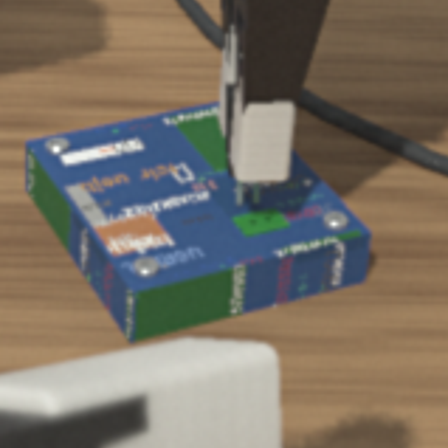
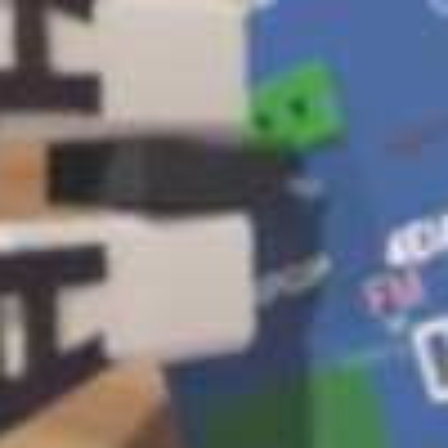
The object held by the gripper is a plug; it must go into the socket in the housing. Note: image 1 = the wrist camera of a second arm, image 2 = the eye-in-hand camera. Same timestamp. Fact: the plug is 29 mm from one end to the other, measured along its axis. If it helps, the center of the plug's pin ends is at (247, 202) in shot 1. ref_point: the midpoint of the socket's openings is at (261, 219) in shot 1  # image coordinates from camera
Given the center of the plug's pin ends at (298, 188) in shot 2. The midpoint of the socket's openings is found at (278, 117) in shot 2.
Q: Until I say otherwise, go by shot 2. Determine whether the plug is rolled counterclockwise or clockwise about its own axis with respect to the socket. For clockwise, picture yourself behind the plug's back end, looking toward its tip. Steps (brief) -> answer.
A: Across its tip, its midline runs from (298, 182) to (298, 195)
Matched to the socket, that would run from (296, 182) to (299, 194)
So it's rolled about 18° clockwise
So: clockwise
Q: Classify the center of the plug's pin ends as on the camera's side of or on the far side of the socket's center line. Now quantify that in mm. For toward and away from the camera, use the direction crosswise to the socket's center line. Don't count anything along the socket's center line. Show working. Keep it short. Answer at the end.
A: Shot 2: tip at (298, 188), socket at (278, 117)
Shot 1: tip at (247, 202), socket at (261, 219)
Let g be the gap along the axis, d the offset away from shot 2's camera, and s the offset downward in shot 2
s ≈ 5.8 mm
In shot 2 it looks -1.6 mm out along the axis: 0.56 g + 0.83 d - 0.03 s = -1.6
In shot 1 it looks 3.3 mm out along the axis: 0.82 g + 0.12 d + 0.56 s = 3.3
Solving: g = 0.3 mm, d = -2.0 mm
So: camera's side, 2.0 mm
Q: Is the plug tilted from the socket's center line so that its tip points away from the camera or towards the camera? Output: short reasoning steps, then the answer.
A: If it were straight, the plug would be seen about 34° from end-on
It's seen about 29° from end-on
Its back end leans 34 - 29 = 5° towards the camera, so its tip points away from the camera
So: away
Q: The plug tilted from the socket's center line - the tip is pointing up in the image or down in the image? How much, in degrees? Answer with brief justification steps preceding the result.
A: Tip at (298, 188)
20 mm back along its center line: (162, 177)
If it were straight, that would be at (142, 196)
The difference has a component of 19.1 px up in the image
At about 14.05 px/mm, that's 19.1 / 14.05 = 1.4 mm
Its back end leans asin(1.4 / 20) = 4° that way, so its tip points down in the image
So: down, 4°
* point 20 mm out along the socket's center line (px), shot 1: (269, 136)
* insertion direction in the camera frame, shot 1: [-0.05, 0.84, 0.54]
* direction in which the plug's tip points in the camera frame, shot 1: [0.03, 0.80, 0.60]
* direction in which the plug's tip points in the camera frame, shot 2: [0.56, 0.04, 0.83]
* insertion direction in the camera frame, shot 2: [0.63, -0.03, 0.78]
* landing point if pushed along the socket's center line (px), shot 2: (300, 188)
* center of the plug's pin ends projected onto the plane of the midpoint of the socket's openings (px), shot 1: (247, 203)
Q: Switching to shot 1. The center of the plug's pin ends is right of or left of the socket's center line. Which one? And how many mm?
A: left, 3.1 mm
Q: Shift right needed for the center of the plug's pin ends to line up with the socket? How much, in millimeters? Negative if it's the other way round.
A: 3.1
